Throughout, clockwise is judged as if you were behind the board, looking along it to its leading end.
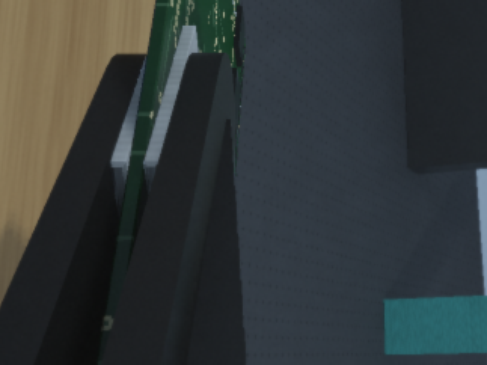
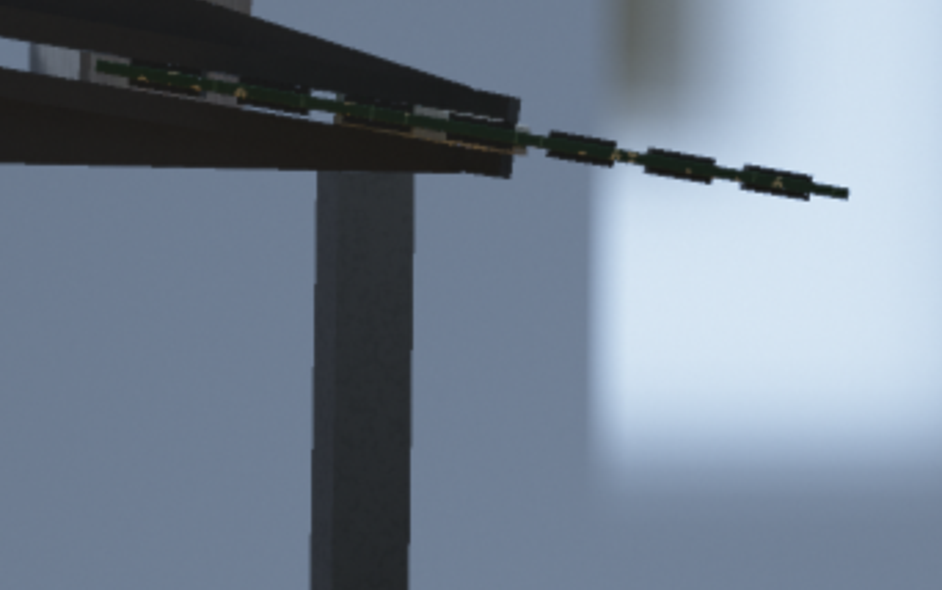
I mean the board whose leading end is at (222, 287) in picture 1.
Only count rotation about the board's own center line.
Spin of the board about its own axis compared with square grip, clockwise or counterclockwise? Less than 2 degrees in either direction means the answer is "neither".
neither
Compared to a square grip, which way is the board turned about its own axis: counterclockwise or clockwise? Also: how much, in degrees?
0 degrees
